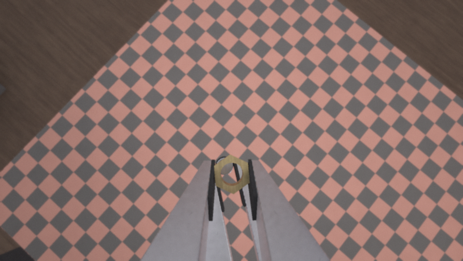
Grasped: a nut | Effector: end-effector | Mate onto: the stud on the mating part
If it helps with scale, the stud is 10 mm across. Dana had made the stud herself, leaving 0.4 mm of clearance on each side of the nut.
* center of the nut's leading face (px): [231, 172]
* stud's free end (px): [224, 166]
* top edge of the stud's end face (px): [224, 158]
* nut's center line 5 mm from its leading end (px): [231, 173]
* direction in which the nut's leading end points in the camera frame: [-0.02, 0.09, 1.00]
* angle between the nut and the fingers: 29 degrees
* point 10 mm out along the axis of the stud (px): [224, 167]
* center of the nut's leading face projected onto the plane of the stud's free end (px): [230, 170]
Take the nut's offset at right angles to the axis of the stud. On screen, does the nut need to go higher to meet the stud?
Yes
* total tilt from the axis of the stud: 2 degrees
